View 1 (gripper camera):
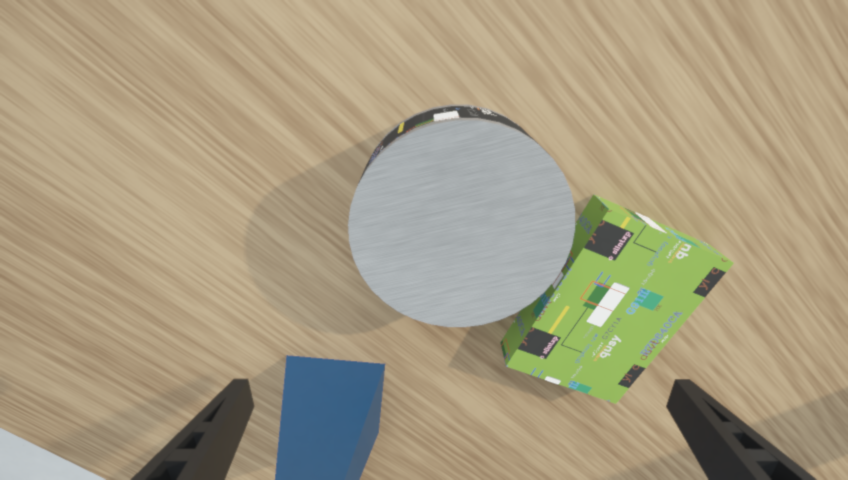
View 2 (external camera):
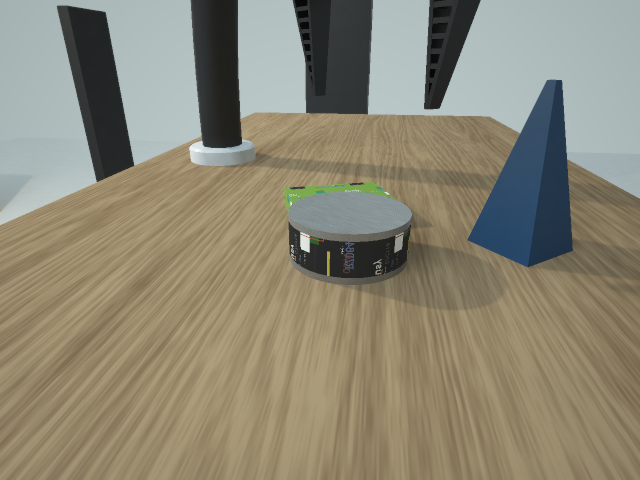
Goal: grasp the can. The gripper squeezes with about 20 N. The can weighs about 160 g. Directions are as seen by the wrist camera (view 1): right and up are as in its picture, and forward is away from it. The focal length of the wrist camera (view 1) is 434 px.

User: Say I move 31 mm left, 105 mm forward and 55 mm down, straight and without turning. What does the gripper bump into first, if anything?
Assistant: The plastic pyramid
